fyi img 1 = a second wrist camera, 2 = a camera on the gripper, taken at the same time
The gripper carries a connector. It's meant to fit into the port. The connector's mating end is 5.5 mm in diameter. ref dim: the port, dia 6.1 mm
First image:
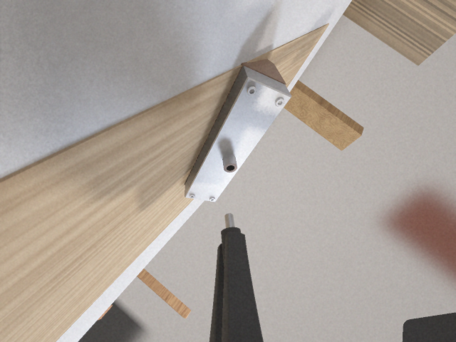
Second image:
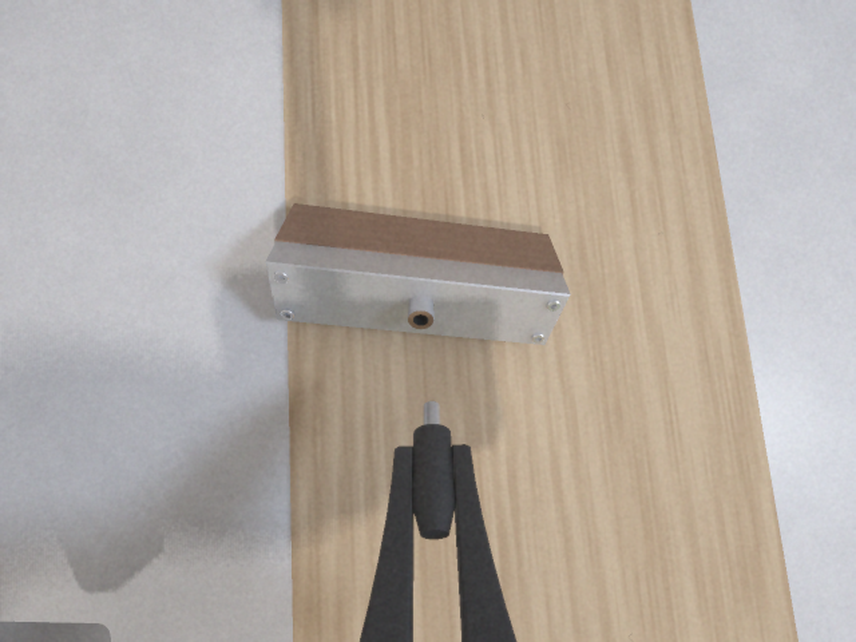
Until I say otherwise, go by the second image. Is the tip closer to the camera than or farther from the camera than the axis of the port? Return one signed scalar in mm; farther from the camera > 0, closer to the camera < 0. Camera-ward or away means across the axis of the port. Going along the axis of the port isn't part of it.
4.4

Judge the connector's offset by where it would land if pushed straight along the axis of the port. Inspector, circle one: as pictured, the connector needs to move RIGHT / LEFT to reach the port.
Left

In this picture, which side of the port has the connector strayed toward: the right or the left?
It has strayed toward the right.
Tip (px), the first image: (228, 214)
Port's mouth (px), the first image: (230, 168)
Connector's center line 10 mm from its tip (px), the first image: (230, 229)
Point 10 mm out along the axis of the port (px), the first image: (232, 178)
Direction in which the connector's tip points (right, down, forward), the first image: [-0.11, -0.77, 0.63]
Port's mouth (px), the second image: (420, 320)
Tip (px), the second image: (431, 403)
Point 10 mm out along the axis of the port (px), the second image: (420, 338)
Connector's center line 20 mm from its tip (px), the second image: (432, 461)
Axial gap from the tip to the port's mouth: 35.8 mm
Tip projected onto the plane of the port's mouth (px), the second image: (431, 328)
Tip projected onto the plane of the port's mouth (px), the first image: (223, 171)
